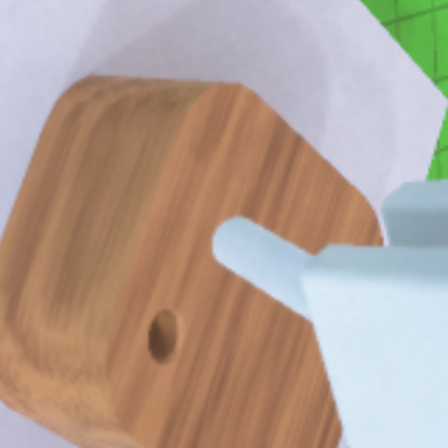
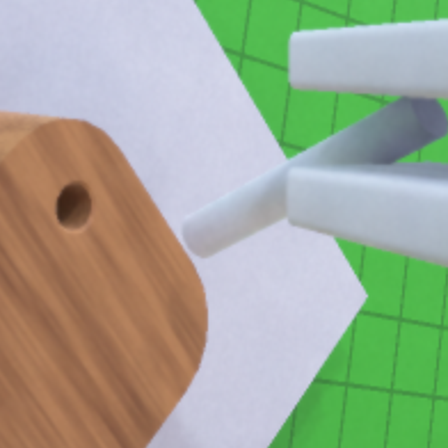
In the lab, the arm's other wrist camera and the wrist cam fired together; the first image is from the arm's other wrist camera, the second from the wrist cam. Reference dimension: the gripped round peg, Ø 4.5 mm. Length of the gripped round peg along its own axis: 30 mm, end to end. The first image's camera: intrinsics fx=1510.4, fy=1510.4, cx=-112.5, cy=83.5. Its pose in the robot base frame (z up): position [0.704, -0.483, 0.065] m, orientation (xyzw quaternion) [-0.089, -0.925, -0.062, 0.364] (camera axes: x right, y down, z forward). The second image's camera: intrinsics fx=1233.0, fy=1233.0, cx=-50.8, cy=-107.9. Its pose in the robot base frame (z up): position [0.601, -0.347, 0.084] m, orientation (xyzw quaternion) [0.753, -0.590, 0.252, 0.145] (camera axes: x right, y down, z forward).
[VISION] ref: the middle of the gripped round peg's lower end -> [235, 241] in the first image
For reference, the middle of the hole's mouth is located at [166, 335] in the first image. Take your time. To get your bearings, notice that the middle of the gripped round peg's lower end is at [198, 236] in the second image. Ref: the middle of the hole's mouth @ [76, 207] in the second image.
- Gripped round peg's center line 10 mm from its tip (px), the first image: [295, 278]
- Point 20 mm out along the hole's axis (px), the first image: [364, 377]
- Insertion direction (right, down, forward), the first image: [-0.68, -0.05, 0.73]
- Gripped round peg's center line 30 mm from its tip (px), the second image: [428, 113]
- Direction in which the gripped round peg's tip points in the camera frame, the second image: [-0.52, 0.54, 0.66]
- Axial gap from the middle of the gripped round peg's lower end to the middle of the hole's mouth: 8.0 mm
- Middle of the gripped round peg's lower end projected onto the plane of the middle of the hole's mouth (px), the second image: [145, 225]
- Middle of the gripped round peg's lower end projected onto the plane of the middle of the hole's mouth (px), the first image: [160, 230]
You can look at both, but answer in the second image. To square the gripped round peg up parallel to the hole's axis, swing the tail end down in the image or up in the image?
Down
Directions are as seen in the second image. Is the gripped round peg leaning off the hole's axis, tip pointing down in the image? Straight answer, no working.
Yes
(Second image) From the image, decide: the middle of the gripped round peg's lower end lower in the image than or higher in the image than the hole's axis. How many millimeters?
Lower, 0.3 mm
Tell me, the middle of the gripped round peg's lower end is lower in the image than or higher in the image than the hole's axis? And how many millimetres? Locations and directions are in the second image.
Lower, 0.3 mm
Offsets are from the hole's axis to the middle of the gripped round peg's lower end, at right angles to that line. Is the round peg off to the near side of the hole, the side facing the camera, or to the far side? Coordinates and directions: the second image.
far
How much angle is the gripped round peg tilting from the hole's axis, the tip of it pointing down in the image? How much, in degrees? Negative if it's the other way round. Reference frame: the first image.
-13.6
